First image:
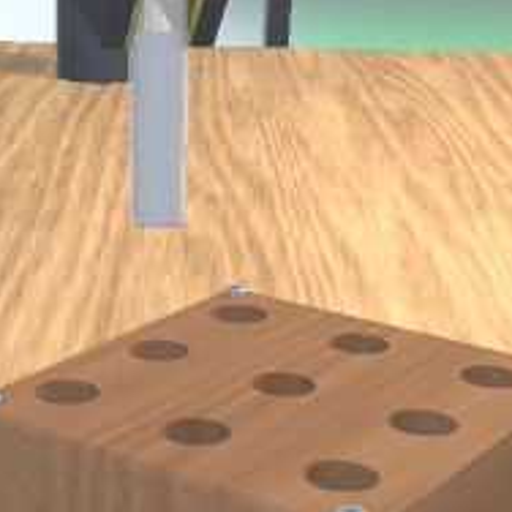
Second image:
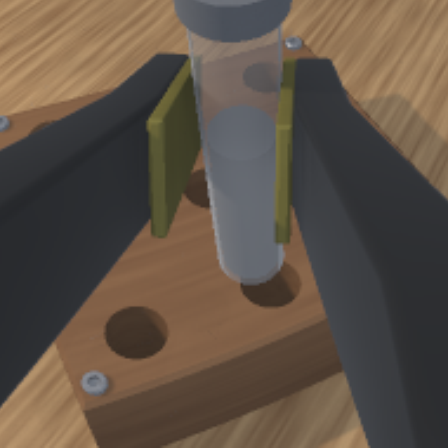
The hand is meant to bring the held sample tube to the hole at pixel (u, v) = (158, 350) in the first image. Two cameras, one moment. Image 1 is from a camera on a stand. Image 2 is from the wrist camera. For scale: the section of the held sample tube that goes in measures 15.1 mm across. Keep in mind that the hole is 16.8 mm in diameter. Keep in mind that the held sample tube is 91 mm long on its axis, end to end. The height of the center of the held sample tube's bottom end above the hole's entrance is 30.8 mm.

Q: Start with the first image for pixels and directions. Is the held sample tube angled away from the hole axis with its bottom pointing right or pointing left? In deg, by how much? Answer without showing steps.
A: Right, 1.3°
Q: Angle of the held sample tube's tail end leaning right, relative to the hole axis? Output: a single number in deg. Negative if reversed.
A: -1.3
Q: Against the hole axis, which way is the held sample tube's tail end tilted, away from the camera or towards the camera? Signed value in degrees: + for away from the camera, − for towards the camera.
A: +8.2
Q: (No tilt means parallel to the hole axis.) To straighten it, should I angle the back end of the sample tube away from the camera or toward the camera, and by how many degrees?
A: Toward the camera, 8.2 degrees
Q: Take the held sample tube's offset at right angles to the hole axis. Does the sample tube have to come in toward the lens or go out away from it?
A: in
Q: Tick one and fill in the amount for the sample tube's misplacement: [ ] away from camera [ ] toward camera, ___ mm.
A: Away from camera, 14.4 mm
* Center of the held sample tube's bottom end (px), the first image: [157, 224]
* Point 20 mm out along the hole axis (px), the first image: [160, 279]
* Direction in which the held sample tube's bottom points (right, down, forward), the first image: [0.01, 0.97, 0.26]
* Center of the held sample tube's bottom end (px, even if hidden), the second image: [251, 258]
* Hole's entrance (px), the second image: [270, 282]
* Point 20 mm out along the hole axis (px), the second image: [272, 241]
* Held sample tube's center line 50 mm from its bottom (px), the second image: [241, 133]
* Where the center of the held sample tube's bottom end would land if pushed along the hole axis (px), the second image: [250, 322]
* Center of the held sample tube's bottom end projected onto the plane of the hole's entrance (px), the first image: [154, 332]
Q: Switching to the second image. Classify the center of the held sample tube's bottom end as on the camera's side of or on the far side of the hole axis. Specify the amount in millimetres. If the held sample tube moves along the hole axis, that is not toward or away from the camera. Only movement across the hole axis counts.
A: Camera's side, 13.5 mm
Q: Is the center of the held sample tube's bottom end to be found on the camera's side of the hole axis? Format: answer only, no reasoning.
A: Yes
